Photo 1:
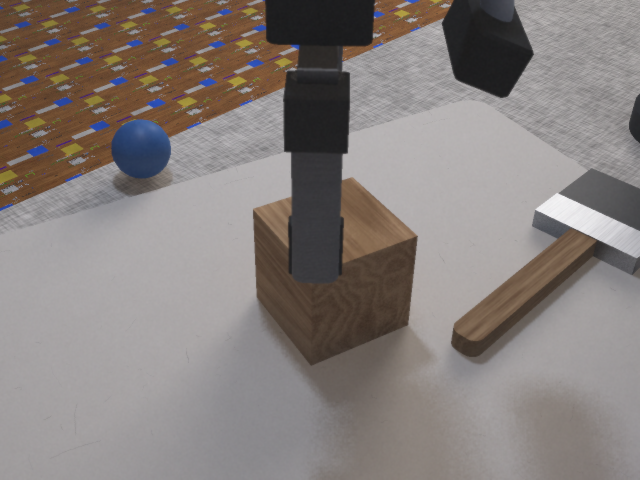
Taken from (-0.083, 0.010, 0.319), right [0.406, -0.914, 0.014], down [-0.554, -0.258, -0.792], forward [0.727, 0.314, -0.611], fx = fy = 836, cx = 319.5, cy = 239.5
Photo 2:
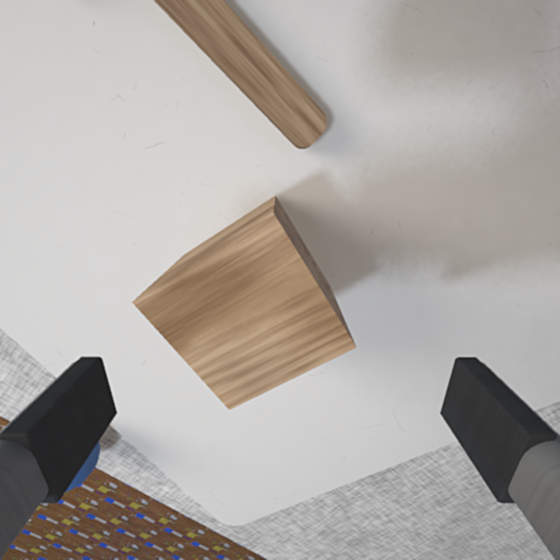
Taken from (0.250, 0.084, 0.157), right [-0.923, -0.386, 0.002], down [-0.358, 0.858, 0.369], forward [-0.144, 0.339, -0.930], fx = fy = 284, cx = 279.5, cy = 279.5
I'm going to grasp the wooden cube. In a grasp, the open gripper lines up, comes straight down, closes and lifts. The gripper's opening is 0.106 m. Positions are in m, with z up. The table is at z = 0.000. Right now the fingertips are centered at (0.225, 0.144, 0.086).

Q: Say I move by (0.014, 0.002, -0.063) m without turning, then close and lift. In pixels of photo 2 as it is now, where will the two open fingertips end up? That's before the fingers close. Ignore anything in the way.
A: (151, 293) and (355, 294)

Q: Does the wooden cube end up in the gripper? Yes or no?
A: Yes

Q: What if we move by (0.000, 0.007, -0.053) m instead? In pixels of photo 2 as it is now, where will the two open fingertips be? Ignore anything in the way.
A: (166, 320) and (379, 321)

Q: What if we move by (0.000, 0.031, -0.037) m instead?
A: (142, 376) and (365, 377)

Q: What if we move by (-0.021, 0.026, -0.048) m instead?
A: (193, 368) and (399, 368)
